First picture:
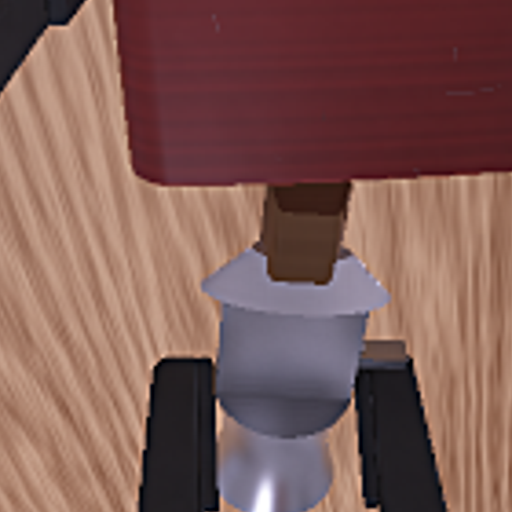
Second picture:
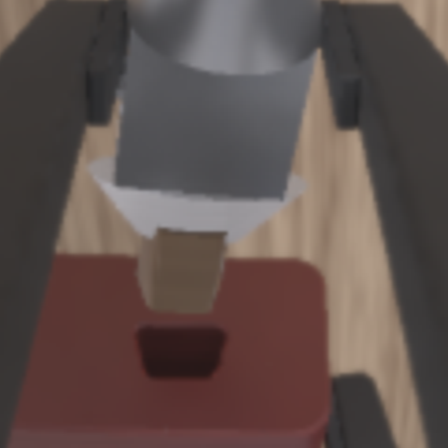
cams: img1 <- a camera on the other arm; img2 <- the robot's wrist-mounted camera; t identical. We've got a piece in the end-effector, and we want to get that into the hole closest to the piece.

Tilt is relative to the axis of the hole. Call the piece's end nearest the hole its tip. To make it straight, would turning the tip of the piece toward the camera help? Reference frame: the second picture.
No
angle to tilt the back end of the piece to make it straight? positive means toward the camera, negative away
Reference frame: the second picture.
+12.9°
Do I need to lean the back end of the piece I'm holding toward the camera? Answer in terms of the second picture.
Yes.
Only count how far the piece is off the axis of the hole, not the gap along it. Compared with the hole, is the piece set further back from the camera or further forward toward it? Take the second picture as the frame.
Further back
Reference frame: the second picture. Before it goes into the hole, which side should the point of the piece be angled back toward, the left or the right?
It should be angled back toward the right.
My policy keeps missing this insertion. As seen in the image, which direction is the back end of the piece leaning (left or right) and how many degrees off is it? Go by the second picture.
Right, 8.0 degrees
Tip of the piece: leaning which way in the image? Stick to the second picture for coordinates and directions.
Left
